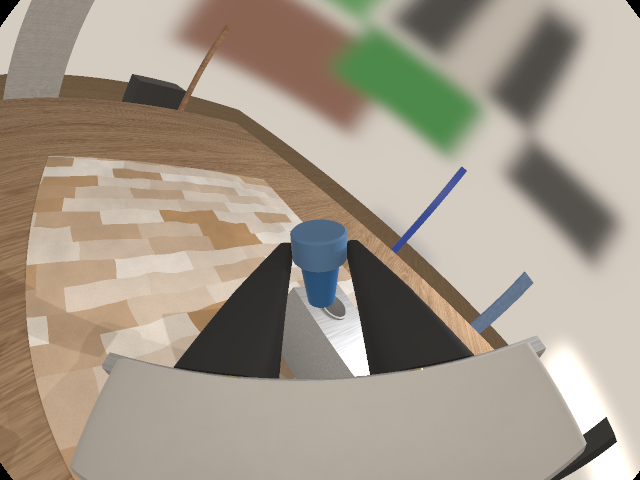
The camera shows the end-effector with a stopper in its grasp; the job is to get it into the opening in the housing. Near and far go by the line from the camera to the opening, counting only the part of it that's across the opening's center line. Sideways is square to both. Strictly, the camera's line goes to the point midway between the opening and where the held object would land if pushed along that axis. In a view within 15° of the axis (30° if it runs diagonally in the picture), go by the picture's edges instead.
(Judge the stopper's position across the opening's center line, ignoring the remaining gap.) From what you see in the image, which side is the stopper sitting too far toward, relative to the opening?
The left

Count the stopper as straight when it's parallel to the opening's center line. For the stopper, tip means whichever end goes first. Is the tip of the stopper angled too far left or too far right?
Too far right

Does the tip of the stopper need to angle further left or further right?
Further left

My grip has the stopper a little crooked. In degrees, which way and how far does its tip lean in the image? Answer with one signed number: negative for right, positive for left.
-31.5°

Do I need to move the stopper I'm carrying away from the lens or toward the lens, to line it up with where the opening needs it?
I need to move it away from the lens.

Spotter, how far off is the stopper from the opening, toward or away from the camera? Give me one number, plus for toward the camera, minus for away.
+26.1 mm
